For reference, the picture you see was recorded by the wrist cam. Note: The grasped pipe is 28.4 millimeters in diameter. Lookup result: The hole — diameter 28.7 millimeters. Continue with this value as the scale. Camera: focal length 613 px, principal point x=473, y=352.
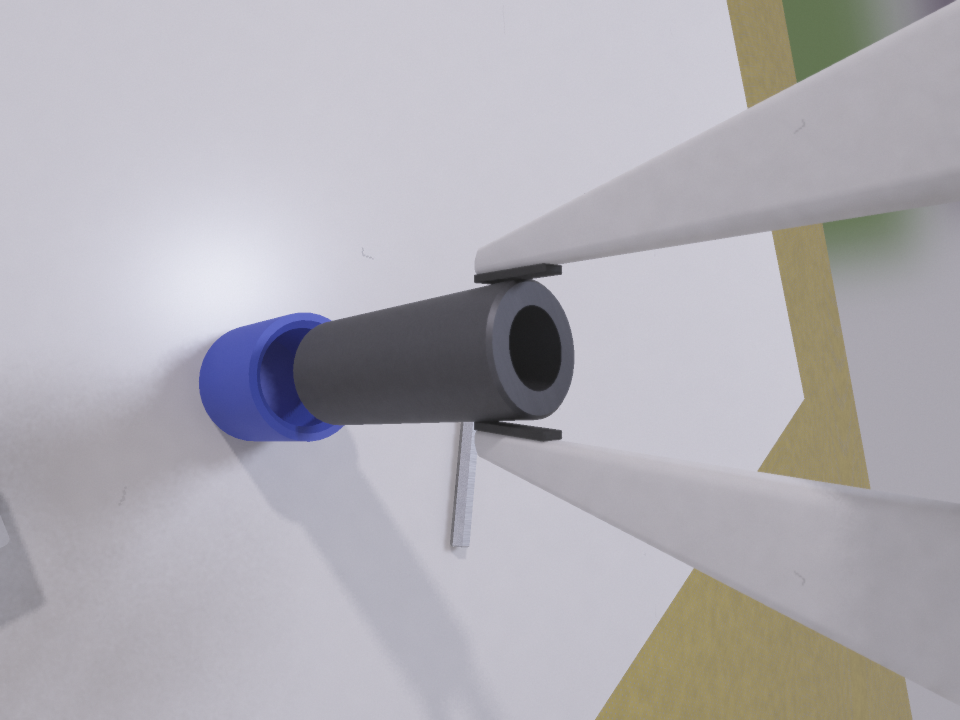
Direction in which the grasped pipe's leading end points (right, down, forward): [-0.73, 0.10, 0.68]
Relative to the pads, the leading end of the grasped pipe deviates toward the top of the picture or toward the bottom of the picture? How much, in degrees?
5° down
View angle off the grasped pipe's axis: 35°
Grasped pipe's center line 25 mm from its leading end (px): x=399, y=365
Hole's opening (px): x=309, y=376
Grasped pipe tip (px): x=340, y=372
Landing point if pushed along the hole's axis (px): x=310, y=376
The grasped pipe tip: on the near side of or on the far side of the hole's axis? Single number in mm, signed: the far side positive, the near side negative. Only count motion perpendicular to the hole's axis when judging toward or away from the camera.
0.0
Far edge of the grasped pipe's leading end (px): x=380, y=367
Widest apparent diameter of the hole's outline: 99 px
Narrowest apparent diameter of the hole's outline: 86 px
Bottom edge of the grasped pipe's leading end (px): x=346, y=424
